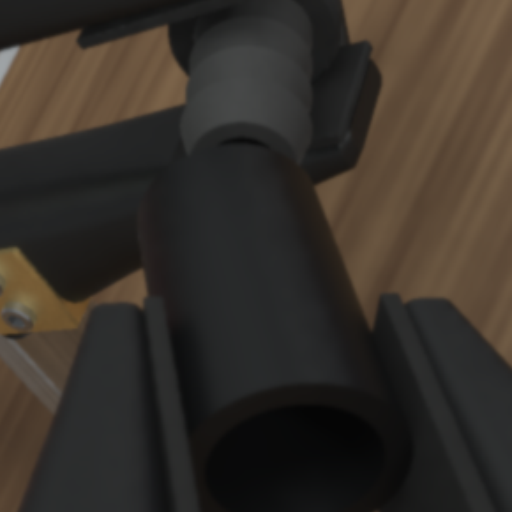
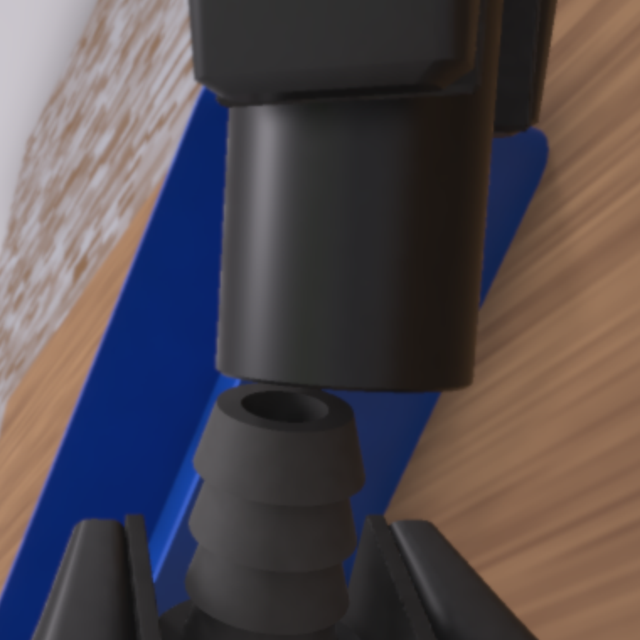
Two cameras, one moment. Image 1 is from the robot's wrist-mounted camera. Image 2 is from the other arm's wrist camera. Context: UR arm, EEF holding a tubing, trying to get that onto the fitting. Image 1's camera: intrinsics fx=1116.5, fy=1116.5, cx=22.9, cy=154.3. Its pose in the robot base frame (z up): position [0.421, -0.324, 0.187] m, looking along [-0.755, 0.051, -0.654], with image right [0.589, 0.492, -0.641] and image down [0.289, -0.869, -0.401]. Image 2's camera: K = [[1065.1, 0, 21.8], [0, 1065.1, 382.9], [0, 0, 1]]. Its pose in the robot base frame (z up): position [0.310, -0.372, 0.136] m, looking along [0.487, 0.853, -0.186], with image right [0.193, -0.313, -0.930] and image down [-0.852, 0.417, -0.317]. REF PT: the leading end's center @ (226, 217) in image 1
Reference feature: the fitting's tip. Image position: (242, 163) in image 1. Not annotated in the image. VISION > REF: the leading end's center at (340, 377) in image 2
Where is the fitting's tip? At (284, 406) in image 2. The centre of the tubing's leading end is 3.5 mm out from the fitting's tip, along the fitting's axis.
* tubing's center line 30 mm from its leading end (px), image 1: (291, 457)
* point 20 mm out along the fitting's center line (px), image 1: (231, 316)
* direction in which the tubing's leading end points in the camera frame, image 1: [-0.01, -0.56, 0.83]
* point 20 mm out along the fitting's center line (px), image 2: (311, 139)
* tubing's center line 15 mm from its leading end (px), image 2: (353, 167)
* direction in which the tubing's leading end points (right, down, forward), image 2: [-0.03, 0.99, 0.12]
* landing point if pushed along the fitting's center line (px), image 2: (335, 422)
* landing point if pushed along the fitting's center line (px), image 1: (228, 193)
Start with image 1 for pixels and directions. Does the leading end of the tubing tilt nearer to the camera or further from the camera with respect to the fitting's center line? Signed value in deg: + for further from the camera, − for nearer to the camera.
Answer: 6
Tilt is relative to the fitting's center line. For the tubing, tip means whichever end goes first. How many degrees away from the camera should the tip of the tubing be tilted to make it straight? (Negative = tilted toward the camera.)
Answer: -6°
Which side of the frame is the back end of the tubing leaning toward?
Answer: Right
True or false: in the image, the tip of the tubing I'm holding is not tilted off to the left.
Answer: False
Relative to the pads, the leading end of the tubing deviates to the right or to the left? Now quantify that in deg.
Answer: 0°
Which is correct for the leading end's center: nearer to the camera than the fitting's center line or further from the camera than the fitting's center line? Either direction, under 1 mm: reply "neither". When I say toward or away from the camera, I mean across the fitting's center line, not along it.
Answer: further
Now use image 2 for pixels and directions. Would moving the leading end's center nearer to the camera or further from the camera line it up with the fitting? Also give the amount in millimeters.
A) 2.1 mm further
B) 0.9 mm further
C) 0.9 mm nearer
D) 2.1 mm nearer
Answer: A
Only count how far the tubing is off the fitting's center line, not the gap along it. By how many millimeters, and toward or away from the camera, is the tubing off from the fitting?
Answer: 2.1 mm toward the camera.
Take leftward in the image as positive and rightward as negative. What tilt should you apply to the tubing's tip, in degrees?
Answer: 3°
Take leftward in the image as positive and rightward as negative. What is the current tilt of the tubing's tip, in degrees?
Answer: -3°
